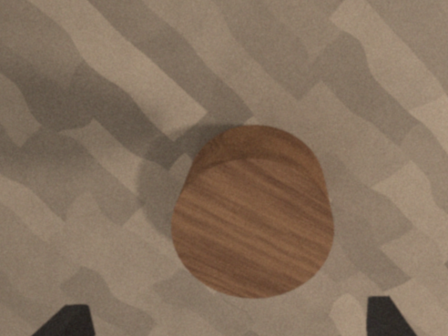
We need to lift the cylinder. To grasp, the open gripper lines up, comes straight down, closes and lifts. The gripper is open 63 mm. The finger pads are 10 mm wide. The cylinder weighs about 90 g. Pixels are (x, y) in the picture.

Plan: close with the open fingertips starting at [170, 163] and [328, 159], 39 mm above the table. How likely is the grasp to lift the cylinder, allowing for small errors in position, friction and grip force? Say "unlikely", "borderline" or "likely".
unlikely
